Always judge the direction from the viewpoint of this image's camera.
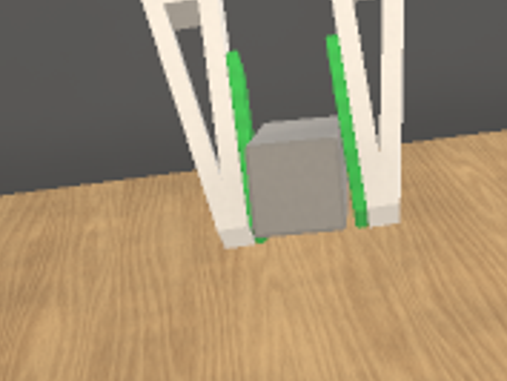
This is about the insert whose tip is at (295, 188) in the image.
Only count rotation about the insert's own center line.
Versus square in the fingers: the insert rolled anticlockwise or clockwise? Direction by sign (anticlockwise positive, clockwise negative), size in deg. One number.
-3
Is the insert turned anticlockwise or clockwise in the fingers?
Clockwise
